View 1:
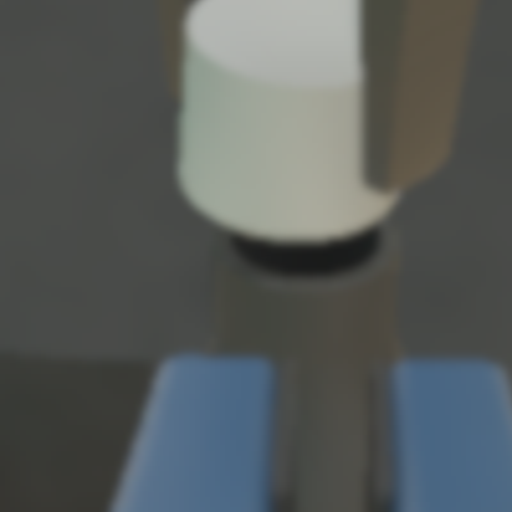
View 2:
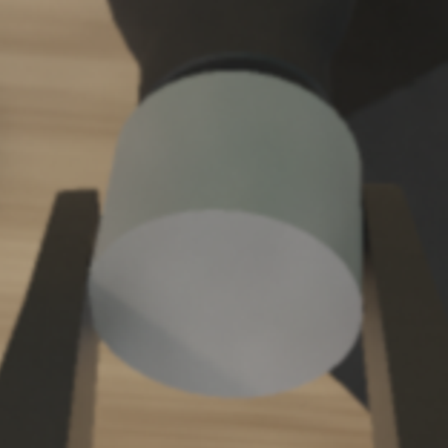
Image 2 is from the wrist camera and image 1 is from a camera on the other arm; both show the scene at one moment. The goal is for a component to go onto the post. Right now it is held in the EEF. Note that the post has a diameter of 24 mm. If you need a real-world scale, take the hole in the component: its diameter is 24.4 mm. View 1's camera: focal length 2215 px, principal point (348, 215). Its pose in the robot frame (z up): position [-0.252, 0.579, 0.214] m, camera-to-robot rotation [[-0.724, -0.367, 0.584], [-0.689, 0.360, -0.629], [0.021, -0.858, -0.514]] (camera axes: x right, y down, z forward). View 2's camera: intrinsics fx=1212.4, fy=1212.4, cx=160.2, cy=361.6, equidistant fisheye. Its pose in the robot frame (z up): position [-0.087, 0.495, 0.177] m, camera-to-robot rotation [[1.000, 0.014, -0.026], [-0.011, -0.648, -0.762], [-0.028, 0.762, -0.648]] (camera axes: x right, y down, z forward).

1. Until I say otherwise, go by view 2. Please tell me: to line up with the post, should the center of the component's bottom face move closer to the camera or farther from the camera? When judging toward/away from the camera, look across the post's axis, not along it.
Farther
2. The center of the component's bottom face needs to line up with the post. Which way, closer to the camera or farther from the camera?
Farther
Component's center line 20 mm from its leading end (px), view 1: (300, 39)
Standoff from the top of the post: 10.0 mm
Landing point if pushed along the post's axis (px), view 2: (235, 113)
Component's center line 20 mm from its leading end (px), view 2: (224, 300)
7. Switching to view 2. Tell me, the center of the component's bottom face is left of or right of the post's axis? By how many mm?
0.0 mm
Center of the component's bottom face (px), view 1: (288, 179)
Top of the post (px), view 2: (236, 136)
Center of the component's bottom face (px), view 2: (237, 168)
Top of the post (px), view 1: (306, 236)
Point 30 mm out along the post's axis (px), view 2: (241, 323)
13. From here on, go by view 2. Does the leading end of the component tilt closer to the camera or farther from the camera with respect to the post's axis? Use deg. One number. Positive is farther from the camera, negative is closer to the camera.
-0.4
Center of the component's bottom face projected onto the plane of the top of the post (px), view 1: (288, 247)
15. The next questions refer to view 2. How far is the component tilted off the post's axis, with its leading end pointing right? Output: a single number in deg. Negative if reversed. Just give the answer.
4.5
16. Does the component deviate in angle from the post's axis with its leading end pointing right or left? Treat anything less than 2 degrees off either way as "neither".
Right
